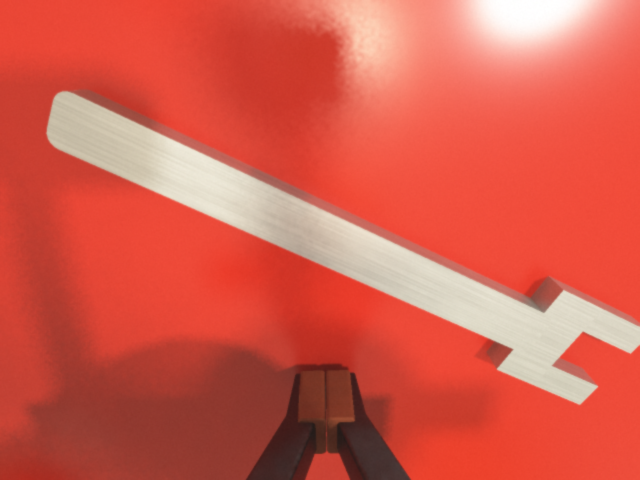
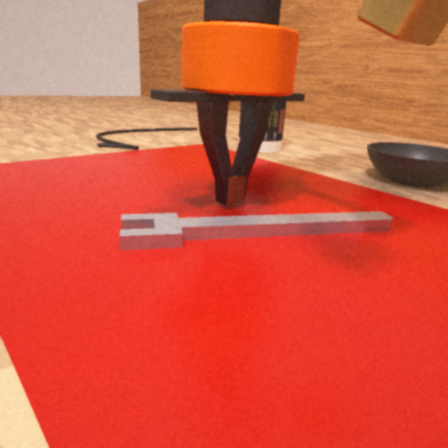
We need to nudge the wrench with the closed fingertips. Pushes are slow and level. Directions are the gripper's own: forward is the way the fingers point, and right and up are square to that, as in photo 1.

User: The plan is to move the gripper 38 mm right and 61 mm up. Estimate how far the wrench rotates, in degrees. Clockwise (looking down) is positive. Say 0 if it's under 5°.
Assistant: -19

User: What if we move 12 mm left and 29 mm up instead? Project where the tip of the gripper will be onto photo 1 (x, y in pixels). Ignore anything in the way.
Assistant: [290, 321]
